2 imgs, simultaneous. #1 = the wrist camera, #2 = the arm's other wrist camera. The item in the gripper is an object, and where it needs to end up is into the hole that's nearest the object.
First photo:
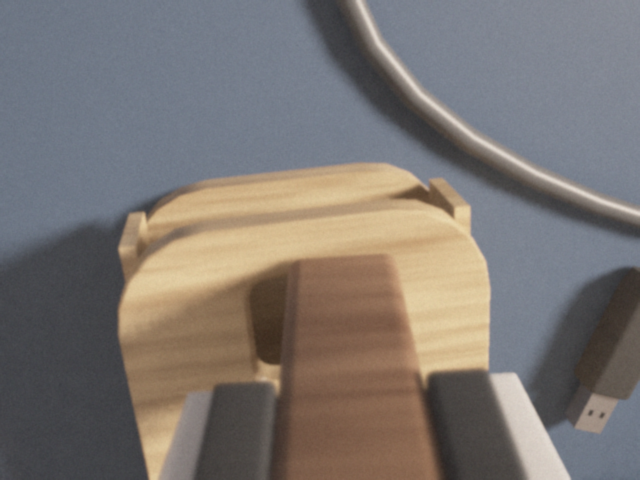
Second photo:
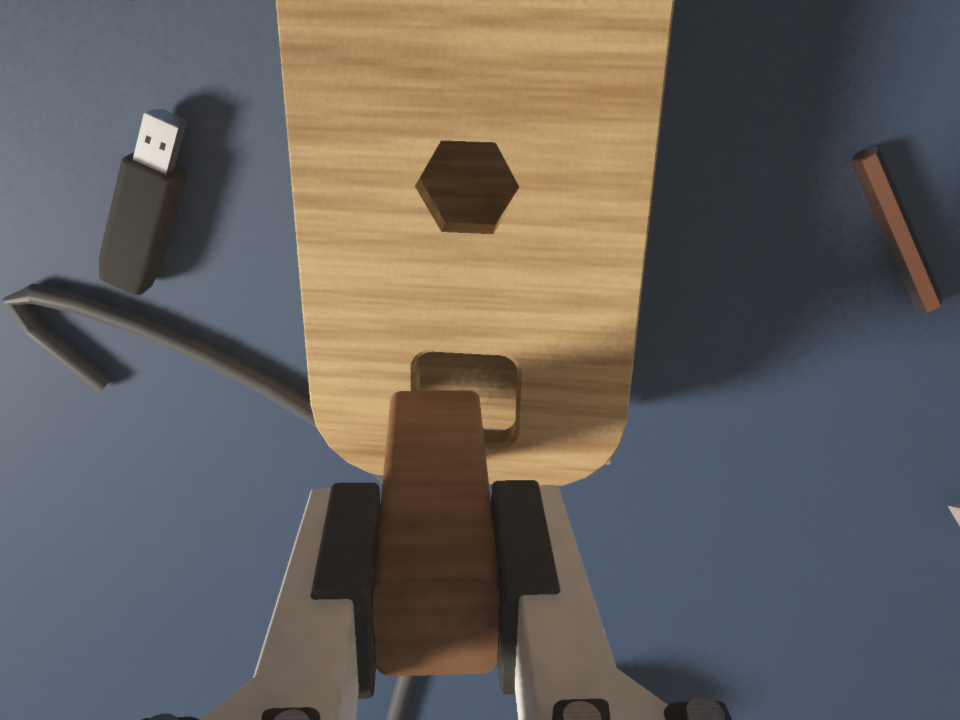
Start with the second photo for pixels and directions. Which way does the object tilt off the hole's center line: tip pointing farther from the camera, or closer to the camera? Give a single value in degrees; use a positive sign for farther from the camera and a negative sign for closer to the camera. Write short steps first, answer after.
Tip at (435, 429)
50 mm back along its center line: (436, 579)
If it were straight, that would be at (395, 581)
The difference has a component of 9.4 px closer to the camera
At about 4.48 px/mm, that's 9.4 / 4.48 = 2.1 mm
Its tail end leans asin(2.1 / 50) = 2° that way, so its tip points farther from the camera
Answer: 2
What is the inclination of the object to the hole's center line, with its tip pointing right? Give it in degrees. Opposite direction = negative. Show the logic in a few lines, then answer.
Tip at (435, 429)
50 mm back along its center line: (436, 579)
If it were straight, that would be at (395, 581)
The difference has a component of 39.0 px right
At about 5.87 px/mm, that's 39.0 / 5.87 = 6.6 mm
Its tail end leans asin(6.6 / 50) = 8° that way, so its tip points left
Answer: -8
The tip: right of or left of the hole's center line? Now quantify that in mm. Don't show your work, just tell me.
5.1 mm left
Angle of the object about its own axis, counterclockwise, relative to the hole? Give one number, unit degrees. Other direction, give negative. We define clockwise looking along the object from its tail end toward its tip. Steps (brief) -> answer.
Across its tip, its midline runs from (391, 429) to (479, 428)
Matched to the hole, that would run from (391, 429) to (479, 428)
So it's rolled about 0°
Answer: 0
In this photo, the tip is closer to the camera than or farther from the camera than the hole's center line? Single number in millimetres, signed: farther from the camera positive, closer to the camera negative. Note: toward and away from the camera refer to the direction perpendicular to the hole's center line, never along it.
7.3
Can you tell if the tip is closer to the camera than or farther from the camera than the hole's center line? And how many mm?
7.3 mm farther
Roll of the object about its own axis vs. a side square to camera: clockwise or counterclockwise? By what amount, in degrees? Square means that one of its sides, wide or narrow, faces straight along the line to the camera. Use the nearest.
0°
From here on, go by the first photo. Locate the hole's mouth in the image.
(311, 329)
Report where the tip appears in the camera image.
(345, 303)
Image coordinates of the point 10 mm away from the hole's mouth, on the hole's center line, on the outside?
(318, 356)
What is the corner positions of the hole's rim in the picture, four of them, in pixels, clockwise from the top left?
(246, 284), (366, 269), (371, 370), (259, 386)
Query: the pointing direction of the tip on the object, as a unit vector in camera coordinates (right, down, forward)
[0.00, -0.40, 0.92]
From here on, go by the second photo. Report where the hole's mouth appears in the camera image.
(465, 400)
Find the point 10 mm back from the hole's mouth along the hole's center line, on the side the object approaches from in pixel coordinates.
(460, 423)
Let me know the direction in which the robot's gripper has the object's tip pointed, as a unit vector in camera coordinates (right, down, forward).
[-0.05, -0.44, 0.90]
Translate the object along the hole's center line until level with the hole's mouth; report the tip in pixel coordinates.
(437, 422)
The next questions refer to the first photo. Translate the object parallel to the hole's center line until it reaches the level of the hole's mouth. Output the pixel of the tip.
(342, 296)
